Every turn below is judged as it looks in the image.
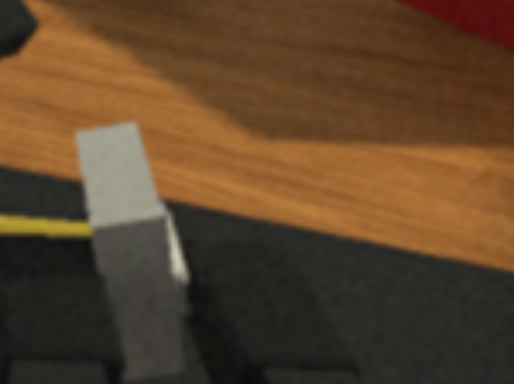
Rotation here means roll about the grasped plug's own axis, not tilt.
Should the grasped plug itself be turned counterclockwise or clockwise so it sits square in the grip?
Clockwise
